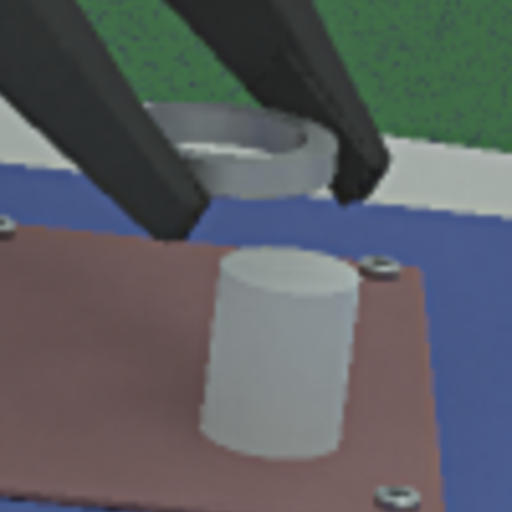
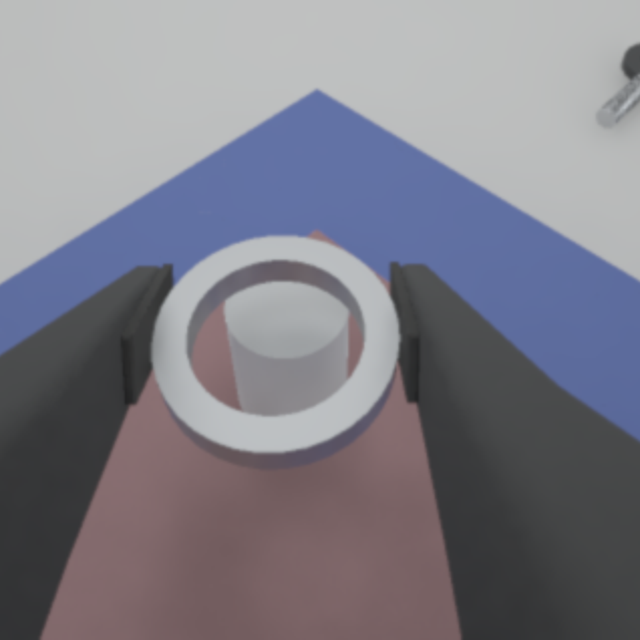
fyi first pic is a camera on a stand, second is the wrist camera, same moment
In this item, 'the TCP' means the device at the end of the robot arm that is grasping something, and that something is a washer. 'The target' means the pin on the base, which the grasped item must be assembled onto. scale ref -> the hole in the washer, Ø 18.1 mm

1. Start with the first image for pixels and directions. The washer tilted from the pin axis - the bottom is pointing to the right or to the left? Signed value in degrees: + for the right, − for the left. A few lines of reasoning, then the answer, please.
Bottom at (222, 167)
10 mm back along its center line: (231, 80)
If it were straight, that would be at (232, 81)
The difference has a component of 1.4 px to the left
At about 9.06 px/mm, that's 1.4 / 9.06 = 0.2 mm
Its top leans asin(0.2 / 10) = 1° that way, so its bottom points to the right
Answer: 1
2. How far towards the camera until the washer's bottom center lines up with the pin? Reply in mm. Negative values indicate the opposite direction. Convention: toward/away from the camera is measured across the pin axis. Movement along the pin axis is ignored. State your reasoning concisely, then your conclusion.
The first image: bottom at (222, 167), pin at (290, 270)
The second image: bottom at (278, 352), pin at (286, 304)
Let g be the gap along the axis, d the offset away from the first image's camera, and s the offset to the right in the first image
s ≈ -8.9 mm
In the first image it looks 10.4 mm out along the axis: 0.95 g + 0.32 d = 10.4
In the second image it looks -1.2 mm across the axis (right is positive): -0.79 d - 0.61 s = -1.2
Solving: g = 8.1 mm, d = 8.4 mm
Answer: 8.4
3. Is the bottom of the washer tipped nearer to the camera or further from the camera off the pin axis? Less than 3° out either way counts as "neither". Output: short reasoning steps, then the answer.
If it were straight, the washer would be seen about 72° from end-on
It's seen about 74° from end-on
Its top leans 74 - 72 = 2° further from the camera, so its bottom points nearer to the camera
Answer: neither
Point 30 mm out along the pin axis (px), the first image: (323, 9)
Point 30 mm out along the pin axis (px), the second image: (273, 117)
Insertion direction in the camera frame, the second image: [0.01, 0.74, 0.67]
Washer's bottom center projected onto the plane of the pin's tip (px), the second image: (282, 393)
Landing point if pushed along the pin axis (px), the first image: (213, 237)
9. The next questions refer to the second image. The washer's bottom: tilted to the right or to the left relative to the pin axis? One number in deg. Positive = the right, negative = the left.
1
